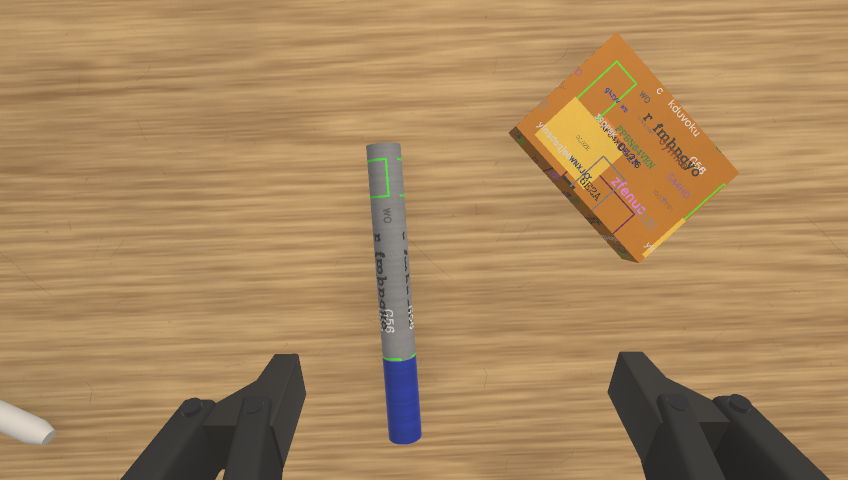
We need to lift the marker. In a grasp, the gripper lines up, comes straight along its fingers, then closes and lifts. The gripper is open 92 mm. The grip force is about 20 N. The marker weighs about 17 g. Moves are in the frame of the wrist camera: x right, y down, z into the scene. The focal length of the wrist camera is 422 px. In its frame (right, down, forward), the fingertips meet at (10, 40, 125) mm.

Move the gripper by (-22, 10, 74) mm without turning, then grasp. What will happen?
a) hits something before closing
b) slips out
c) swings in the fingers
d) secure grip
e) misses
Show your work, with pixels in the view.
Open fingertips: (300, 346) and (495, 345)
Their height above the table: 11 mm
Way in: clear.
The fingers overlap it by 9 mm from their tips.
Width at the pads: 15 mm
Once gripped, the pads press on it about 5° from head-on.
Weight: about 17 g
Center of mass: (394, 294)
The pads can hold that.
Answer: d

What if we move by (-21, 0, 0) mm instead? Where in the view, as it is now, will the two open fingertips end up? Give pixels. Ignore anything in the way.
(233, 375) and (543, 373)

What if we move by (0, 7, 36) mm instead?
(329, 363) and (570, 361)
